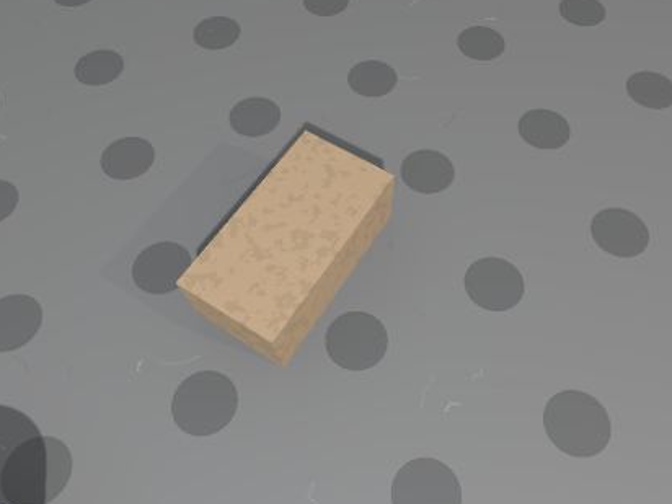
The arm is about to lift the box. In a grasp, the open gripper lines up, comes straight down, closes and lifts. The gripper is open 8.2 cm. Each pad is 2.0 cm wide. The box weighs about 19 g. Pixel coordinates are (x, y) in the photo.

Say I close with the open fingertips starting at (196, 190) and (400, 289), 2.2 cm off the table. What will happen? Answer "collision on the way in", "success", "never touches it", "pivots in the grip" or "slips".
success
